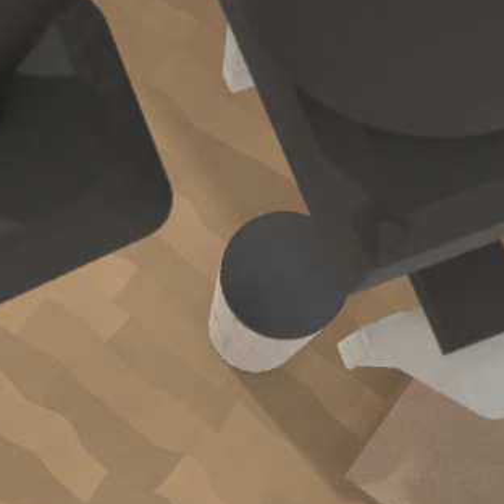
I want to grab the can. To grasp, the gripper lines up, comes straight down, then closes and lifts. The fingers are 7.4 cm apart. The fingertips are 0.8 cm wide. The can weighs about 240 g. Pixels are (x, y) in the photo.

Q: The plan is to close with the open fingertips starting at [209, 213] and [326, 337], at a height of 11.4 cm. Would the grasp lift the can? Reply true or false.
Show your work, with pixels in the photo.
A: Way in: clear.
The fingers overlap it by 2.0 cm from their tips.
Width at the pads: 5.3 cm
Once gripped, the pads press on it head-on.
Weight: about 240 g
Center of mass: [267, 305], 0.2 cm horizontally from the middle of where it's gripped
The pads can hold that.
Answer: true
